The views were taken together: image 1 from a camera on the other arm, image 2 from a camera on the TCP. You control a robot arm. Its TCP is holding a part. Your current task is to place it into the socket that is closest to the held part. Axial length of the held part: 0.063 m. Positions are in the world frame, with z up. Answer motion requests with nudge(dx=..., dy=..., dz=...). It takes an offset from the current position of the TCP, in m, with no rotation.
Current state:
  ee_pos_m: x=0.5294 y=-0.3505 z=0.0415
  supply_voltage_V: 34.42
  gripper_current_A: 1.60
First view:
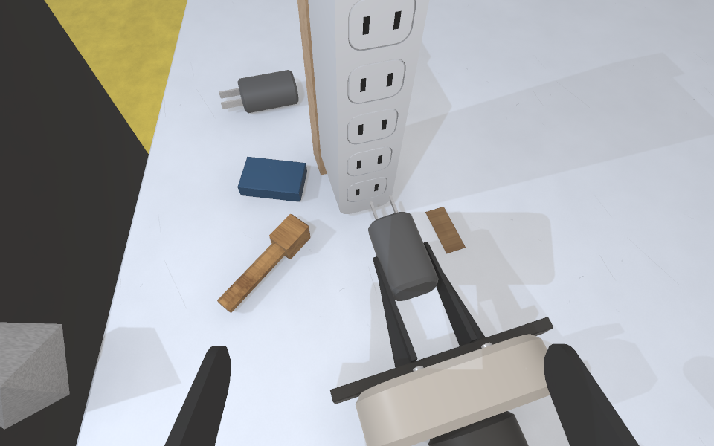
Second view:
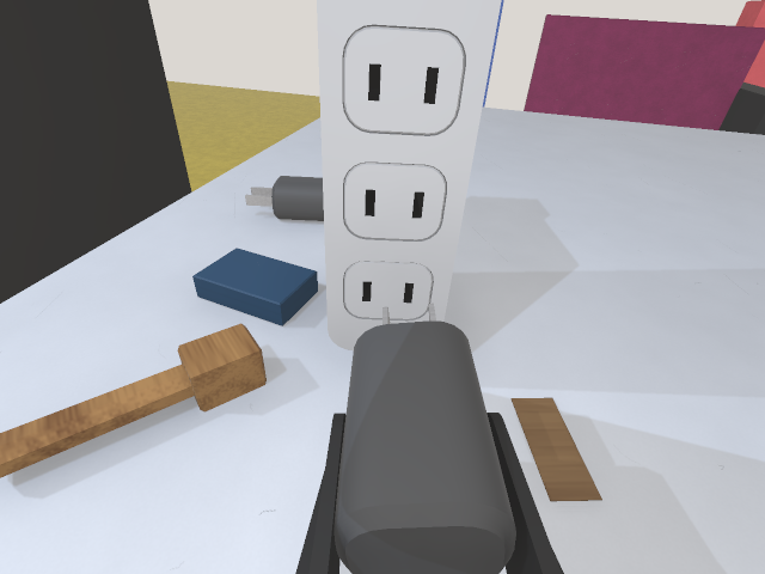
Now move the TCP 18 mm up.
nudge(dx=0.0000, dy=0.0000, dz=0.0180)
